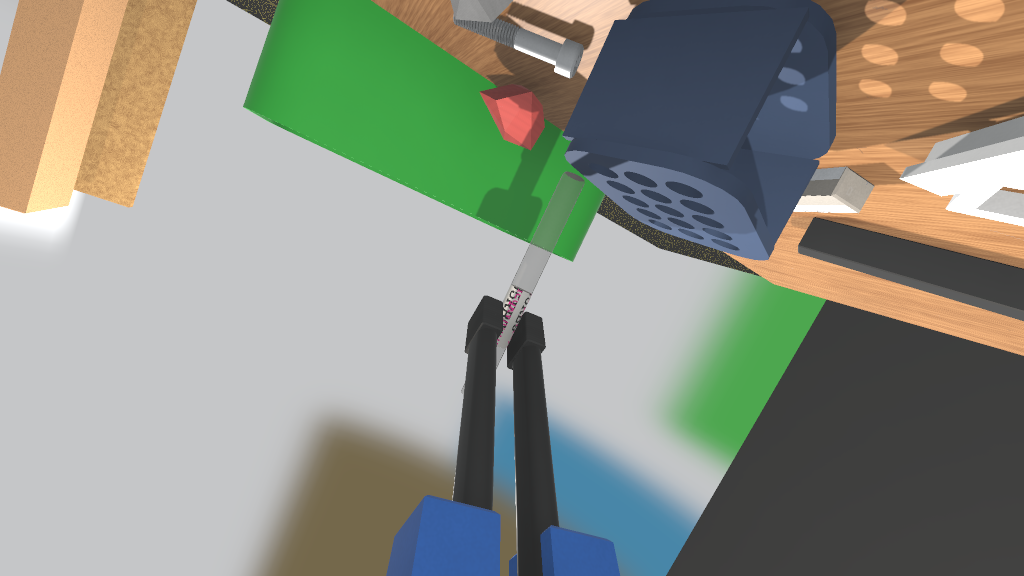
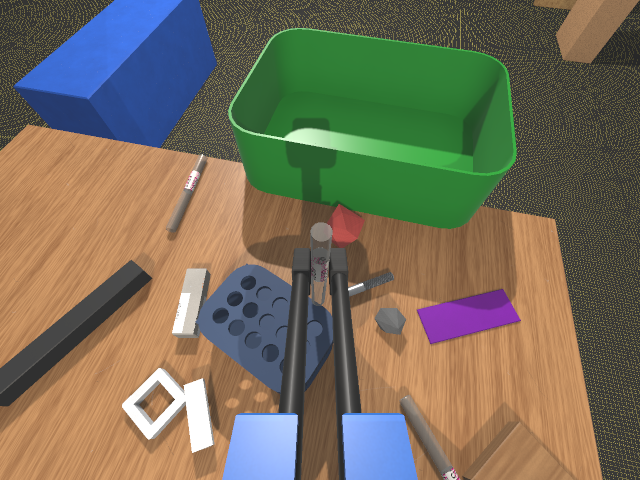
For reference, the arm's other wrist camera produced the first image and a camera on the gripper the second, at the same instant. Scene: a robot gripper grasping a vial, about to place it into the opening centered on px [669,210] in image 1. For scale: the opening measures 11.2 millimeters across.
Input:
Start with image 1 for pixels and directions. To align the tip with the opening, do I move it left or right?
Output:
right

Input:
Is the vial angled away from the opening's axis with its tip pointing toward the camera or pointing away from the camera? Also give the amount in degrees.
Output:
away, 2 degrees

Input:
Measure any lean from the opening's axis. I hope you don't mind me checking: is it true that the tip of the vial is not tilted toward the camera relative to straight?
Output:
Yes
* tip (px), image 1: (574, 176)
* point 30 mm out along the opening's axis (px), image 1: (632, 283)
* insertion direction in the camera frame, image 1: [0.42, -0.90, -0.13]
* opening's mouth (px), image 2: (267, 321)
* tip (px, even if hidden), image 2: (318, 299)
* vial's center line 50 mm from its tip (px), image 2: (319, 273)
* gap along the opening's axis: 2 mm
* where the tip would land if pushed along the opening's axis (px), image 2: (318, 300)
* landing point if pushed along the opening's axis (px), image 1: (576, 171)
